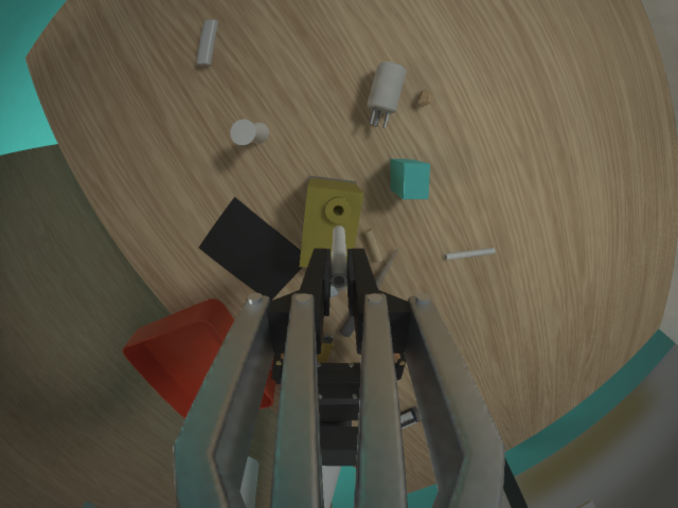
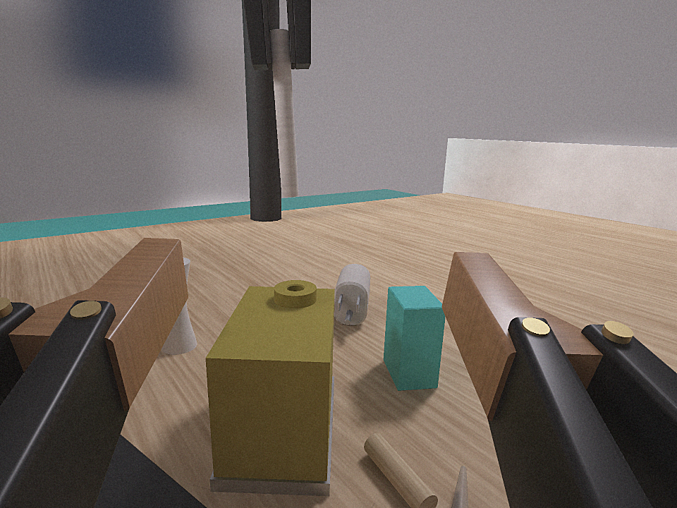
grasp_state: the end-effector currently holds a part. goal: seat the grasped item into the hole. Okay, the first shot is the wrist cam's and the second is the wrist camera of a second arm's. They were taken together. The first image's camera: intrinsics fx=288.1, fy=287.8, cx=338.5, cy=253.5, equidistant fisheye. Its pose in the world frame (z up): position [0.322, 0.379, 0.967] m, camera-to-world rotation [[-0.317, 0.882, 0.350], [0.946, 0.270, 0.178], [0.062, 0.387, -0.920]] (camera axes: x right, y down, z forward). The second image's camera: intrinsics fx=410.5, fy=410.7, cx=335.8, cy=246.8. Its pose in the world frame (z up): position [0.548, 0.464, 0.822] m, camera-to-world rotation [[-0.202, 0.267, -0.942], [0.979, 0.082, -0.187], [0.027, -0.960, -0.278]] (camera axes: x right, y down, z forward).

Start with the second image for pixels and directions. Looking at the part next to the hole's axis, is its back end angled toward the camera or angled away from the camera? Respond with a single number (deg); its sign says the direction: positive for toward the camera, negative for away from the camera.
0
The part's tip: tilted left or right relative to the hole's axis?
right
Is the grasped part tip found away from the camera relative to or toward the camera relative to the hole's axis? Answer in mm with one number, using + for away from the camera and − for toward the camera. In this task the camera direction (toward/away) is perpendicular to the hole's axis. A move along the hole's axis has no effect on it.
-2.2
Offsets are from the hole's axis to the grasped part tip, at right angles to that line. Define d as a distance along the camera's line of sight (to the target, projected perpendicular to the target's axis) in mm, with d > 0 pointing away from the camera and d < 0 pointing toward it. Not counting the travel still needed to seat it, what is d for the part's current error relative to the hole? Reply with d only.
-2.2
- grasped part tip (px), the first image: [338, 231]
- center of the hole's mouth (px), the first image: [338, 210]
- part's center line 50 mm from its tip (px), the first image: [338, 264]
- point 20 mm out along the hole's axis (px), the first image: [340, 217]
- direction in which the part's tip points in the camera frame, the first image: [0.00, -0.39, 0.92]
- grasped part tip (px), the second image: [290, 195]
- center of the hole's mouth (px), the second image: [295, 287]
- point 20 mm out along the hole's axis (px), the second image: [295, 247]
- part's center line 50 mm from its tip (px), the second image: [282, 75]
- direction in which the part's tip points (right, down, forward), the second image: [0.03, 0.96, 0.29]
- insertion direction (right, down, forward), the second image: [-0.03, 0.96, 0.28]
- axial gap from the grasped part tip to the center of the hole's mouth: 44.8 mm
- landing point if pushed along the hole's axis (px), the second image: [290, 289]
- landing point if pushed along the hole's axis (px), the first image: [335, 213]
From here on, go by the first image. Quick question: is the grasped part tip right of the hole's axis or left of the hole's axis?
left
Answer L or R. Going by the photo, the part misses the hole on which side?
L
